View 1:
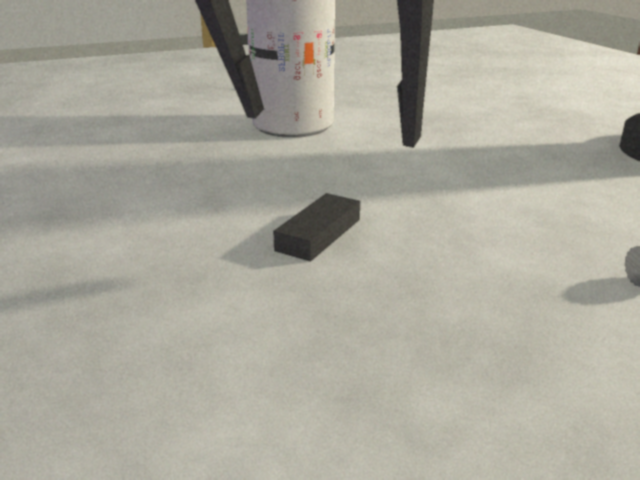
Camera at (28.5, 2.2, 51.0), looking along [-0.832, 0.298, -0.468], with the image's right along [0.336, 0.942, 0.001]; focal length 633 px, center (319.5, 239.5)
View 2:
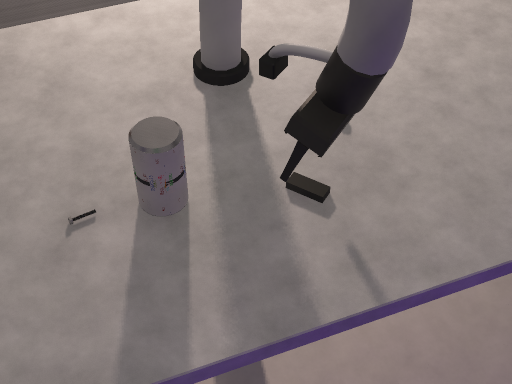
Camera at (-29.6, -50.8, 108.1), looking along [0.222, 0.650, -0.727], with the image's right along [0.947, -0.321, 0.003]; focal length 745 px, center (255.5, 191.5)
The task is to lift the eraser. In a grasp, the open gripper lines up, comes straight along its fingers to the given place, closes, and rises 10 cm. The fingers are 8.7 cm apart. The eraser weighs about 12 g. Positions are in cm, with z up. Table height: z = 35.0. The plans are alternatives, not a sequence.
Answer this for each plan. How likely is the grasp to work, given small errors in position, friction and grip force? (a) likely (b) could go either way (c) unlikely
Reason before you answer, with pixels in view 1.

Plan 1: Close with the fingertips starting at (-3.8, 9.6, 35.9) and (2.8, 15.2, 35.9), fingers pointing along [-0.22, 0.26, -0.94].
Open fingertips: (250, 204) and (389, 240)
Their height above the table: 0.9 cm
Way in: clear.
The fingers overlap it by 0.5 cm from their tips.
Width at the pads: 2.1 cm
Once gripped, the pads press on it head-on.
Weight: about 12 g
Center of mass: (318, 225)
The pads can hold that.
Answer: a

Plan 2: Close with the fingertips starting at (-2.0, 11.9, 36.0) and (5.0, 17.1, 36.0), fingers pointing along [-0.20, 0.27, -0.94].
Open fingertips: (298, 209) and (443, 251)
Their height above the table: 1.0 cm
Way in: clear.
The fingers overlap it by 0.4 cm from their tips.
Width at the pads: 2.2 cm
Once gripped, the pads press on it head-on.
Weight: about 12 g
Center of mass: (318, 225)
The pads can hold that.
Answer: a

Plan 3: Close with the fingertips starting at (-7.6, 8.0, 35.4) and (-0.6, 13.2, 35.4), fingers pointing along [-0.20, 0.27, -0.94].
Open fingertips: (210, 190) and (328, 225)
Their height above the table: 0.4 cm
Way in: a finger hits the eraser at (330, 221).
Answer: c

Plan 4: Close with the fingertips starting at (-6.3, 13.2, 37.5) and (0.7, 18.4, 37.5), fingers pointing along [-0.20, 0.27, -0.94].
Open fingertips: (297, 156) and (428, 187)
Their height above the table: 2.5 cm
Way in: clear.
Between the pads: nothing. They close 3.2 cm to the side of it.
Answer: c

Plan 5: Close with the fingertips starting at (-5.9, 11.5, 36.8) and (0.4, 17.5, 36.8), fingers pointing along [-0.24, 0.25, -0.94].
Open fingertips: (272, 171) and (409, 198)
Their height above the table: 1.8 cm
Way in: clear.
Between the pads: nothing. They close 0.5 cm short of it.
Answer: c
